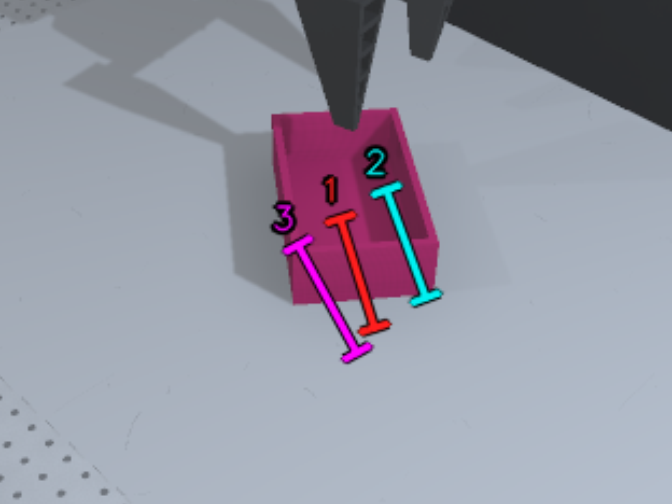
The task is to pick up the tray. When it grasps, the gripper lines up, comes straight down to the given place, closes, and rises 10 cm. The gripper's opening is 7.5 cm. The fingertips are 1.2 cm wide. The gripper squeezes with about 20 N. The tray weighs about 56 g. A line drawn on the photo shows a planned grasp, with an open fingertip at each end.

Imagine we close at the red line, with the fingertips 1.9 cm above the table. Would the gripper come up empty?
No
